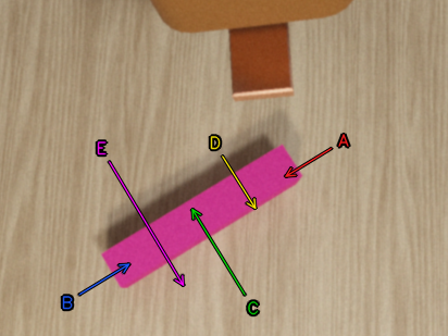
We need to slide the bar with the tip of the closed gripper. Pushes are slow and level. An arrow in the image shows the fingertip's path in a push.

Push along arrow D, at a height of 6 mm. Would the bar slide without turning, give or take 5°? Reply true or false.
false
